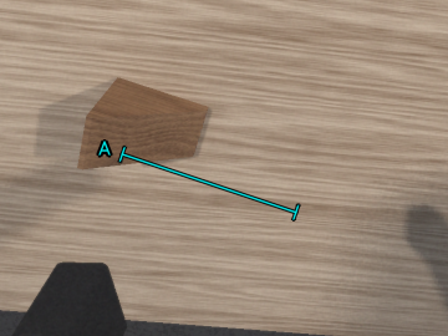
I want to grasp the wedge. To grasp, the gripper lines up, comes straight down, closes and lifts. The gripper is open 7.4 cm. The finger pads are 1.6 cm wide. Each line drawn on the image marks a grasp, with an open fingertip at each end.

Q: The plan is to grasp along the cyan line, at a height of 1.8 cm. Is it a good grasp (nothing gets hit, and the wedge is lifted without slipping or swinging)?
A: No.
